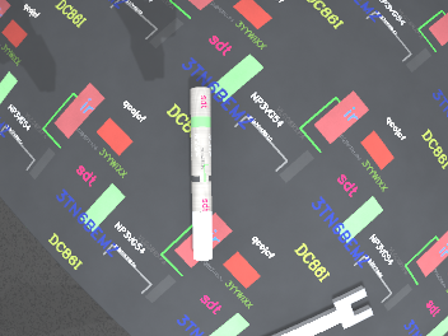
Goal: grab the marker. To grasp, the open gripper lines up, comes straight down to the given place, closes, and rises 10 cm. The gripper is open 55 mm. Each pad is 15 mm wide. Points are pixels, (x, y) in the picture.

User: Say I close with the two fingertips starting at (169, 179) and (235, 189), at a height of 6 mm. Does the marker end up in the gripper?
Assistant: Yes.
